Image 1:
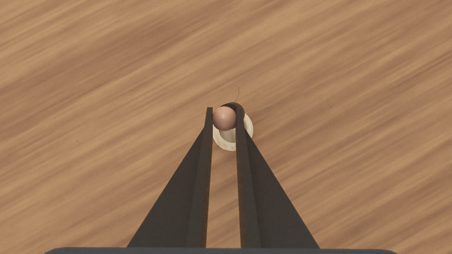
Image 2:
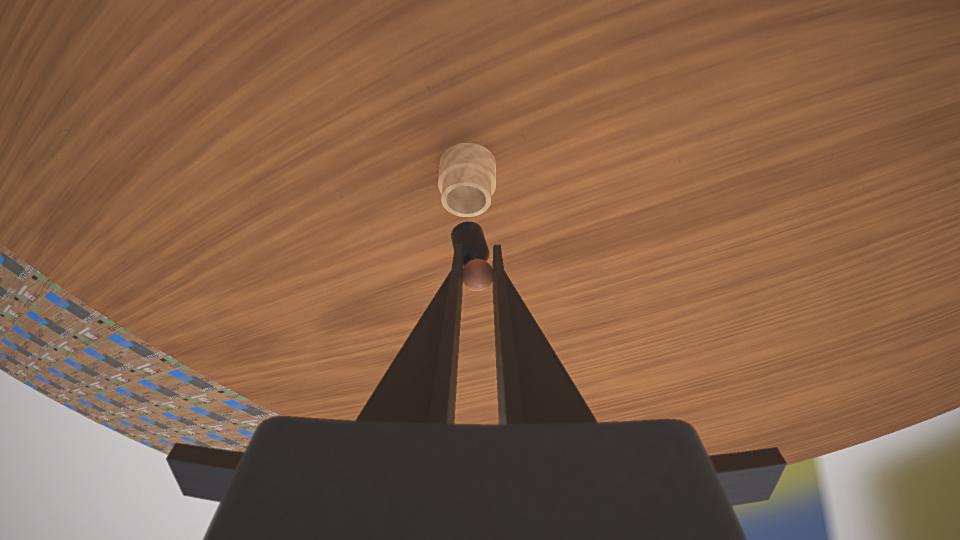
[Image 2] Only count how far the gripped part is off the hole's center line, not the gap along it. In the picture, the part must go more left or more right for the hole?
More left

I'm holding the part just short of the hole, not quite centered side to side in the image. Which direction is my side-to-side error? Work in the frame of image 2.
Rightward.

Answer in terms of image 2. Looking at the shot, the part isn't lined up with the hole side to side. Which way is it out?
Right

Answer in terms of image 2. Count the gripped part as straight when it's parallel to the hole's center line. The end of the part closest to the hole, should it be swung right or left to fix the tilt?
It should be swung right.

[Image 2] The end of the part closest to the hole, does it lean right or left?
It leans left.

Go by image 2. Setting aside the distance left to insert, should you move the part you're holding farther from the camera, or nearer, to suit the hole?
Nearer

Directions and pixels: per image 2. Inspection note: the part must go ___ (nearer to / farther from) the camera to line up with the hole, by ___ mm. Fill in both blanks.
Nearer to, 7 mm

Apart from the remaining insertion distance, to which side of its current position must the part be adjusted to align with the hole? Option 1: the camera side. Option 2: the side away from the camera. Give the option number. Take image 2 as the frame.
1

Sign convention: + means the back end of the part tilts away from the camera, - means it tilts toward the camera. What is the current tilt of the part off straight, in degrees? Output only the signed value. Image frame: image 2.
-12
